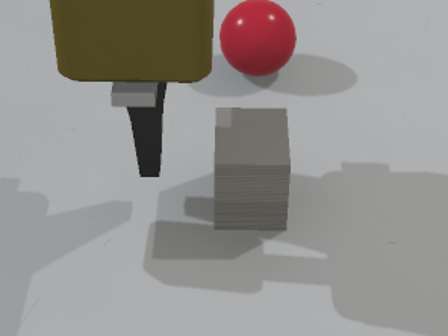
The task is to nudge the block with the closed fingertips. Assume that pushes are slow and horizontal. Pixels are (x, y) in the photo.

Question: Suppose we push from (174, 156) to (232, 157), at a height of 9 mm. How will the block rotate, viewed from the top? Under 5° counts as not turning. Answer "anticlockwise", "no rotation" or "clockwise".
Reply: clockwise
